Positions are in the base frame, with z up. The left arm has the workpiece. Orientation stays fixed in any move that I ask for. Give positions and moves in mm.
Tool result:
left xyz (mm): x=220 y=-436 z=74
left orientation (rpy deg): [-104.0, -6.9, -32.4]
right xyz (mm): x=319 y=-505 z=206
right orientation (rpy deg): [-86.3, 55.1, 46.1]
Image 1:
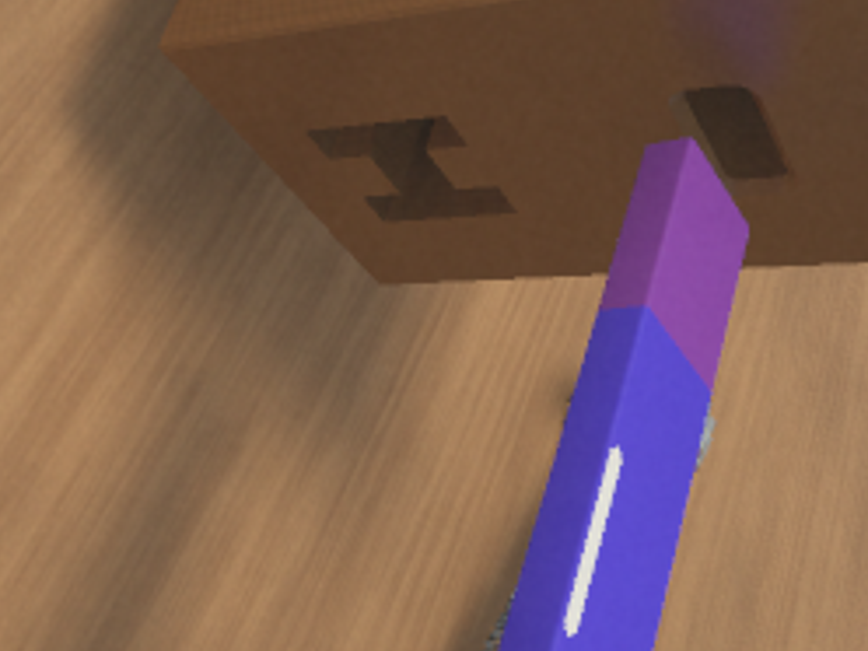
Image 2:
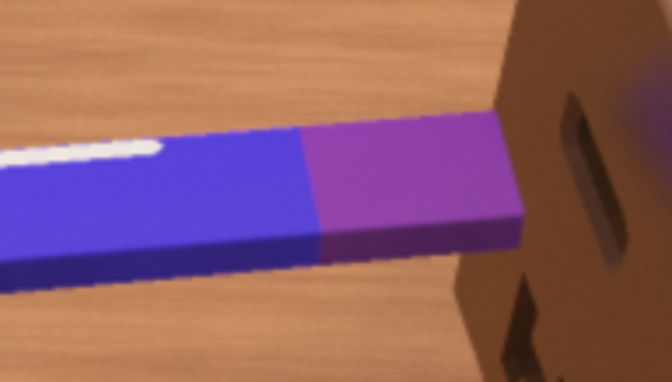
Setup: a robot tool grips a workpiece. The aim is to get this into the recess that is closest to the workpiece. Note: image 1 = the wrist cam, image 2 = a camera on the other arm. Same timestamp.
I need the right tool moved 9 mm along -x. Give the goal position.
x=310 y=-505 z=206
